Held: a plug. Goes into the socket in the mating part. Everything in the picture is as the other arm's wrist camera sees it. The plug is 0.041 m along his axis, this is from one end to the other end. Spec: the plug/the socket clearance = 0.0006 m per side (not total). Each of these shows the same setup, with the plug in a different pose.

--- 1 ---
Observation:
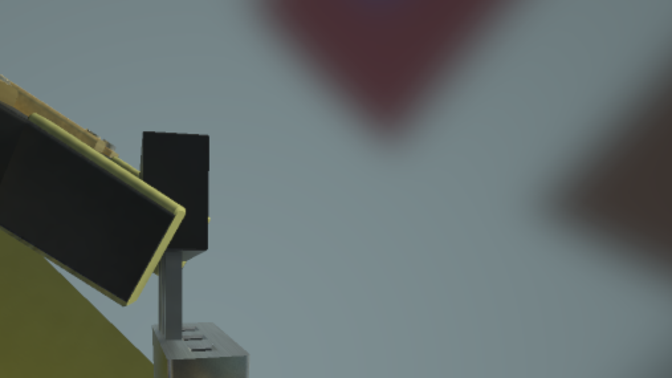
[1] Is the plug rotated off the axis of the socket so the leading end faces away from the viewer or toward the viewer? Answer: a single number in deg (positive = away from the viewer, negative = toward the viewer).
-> -6
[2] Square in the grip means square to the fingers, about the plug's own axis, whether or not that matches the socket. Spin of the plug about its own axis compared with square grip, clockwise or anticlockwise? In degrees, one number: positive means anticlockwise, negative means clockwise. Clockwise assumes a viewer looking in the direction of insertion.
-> 15
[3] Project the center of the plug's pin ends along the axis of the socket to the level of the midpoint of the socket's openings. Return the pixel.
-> (169, 340)

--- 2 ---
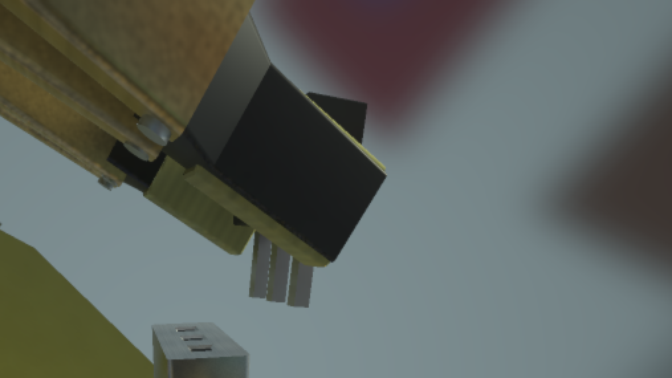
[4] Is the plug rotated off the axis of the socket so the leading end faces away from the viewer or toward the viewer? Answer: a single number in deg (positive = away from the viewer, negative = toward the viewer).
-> -4
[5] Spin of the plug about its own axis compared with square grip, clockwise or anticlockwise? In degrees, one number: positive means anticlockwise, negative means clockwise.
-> 0
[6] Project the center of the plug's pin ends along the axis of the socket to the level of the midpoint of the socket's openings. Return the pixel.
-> (274, 337)

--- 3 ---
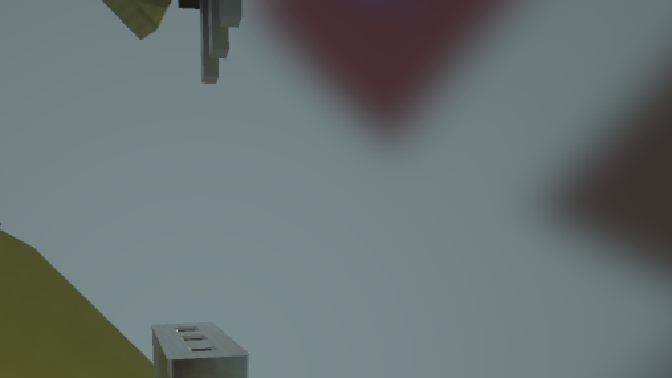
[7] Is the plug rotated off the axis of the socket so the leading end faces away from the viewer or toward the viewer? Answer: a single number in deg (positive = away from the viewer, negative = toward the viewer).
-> -8
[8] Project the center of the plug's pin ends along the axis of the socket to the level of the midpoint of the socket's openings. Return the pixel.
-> (219, 336)

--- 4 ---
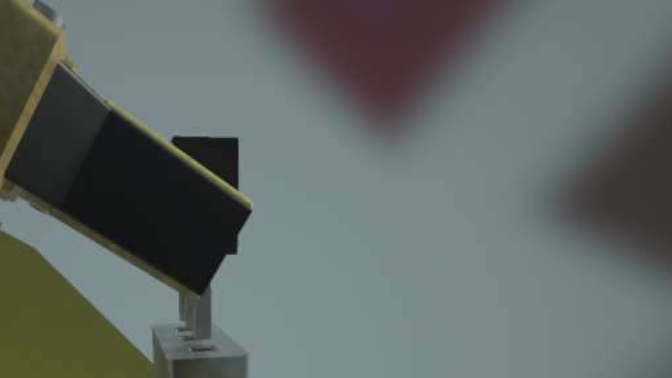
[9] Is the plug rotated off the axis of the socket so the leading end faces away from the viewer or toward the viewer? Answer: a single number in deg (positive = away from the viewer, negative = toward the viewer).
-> 0
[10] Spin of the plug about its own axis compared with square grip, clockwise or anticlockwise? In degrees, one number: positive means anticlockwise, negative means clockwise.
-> 0
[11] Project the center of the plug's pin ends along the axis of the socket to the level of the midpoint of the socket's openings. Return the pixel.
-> (193, 337)

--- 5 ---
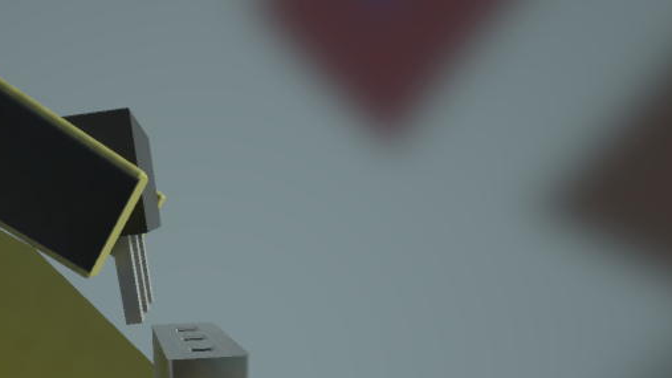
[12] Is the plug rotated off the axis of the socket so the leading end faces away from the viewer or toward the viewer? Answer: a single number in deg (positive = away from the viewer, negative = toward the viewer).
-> 2
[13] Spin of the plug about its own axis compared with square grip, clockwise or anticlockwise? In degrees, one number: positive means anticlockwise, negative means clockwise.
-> 0
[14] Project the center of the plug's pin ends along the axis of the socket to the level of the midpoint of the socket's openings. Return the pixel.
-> (142, 339)
